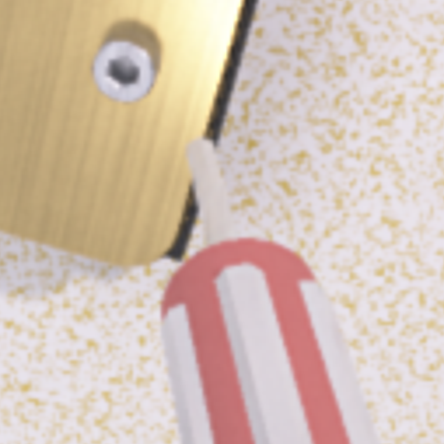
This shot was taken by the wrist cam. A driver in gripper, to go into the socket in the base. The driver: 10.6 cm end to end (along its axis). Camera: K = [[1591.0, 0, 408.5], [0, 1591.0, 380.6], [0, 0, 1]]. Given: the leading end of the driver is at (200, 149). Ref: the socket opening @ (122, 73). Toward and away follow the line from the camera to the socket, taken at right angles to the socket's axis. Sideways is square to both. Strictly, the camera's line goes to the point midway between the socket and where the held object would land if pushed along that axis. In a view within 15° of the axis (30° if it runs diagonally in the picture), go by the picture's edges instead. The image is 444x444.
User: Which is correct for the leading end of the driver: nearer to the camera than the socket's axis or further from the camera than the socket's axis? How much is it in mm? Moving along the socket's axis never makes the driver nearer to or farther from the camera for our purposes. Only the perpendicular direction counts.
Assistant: 8 mm nearer

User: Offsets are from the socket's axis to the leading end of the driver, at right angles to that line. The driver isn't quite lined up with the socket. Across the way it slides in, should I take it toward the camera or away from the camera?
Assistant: away

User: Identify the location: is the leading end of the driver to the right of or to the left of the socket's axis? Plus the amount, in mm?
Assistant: 14 mm right

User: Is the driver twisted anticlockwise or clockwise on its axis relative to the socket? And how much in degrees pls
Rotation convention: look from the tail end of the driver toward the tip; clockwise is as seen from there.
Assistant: Hard to tell from this view: somewhere between 11° anticlockwise and 45° anticlockwise. I'd look again from closer, or from another side.

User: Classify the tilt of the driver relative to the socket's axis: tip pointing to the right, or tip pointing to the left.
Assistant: left

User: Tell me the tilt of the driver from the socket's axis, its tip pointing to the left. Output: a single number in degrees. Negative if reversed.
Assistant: 15

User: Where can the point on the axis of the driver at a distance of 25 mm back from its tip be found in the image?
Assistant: (225, 245)

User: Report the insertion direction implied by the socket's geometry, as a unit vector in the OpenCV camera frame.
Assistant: [0.04, -0.53, 0.85]

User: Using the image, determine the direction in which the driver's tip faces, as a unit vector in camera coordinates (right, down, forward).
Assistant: [-0.22, -0.58, 0.79]

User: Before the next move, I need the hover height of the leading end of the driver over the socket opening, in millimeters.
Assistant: 29

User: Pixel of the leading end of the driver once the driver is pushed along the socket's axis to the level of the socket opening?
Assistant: (229, 70)

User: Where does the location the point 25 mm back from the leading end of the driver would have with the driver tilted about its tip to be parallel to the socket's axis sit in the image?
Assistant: (168, 233)
